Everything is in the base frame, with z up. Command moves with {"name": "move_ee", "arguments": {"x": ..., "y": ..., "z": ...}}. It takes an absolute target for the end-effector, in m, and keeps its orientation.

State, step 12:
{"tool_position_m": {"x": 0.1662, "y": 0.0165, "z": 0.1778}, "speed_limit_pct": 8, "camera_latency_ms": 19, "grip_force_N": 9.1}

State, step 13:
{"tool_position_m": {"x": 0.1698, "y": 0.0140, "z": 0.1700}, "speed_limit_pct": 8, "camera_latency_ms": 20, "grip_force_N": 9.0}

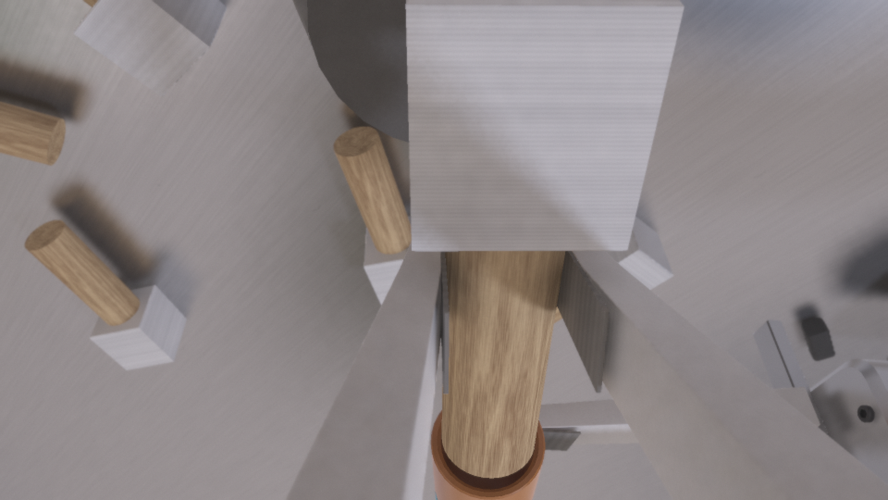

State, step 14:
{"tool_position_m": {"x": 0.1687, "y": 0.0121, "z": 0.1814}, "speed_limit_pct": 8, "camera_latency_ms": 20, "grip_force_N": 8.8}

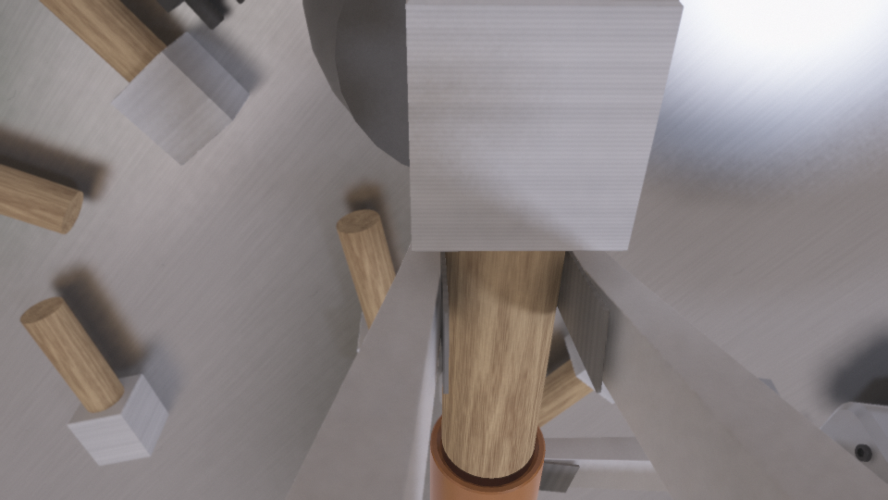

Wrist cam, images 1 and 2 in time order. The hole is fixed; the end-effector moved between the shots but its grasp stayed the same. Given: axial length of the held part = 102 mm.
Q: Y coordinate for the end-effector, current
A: 0.0121

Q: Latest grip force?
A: 8.8 N

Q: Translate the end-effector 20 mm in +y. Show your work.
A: Now at {"x": 0.1687, "y": 0.0121, "z": 0.1814}
Move by {"x": 0.0000, "y": 0.0200, "z": 0.0000}
x: 0.1687 + 0.0000 = 0.1687
y: 0.0121 + 0.0200 = 0.0321
z: 0.1814 + 0.0000 = 0.1814
Answer: {"name": "move_ee", "arguments": {"x": 0.1687, "y": 0.0321, "z": 0.1814}}
